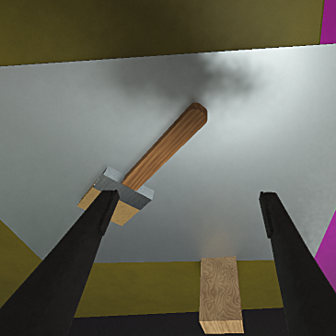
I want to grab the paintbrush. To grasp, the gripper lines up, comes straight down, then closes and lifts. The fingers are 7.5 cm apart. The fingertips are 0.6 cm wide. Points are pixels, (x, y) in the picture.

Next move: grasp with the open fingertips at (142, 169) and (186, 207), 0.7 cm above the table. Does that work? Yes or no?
No
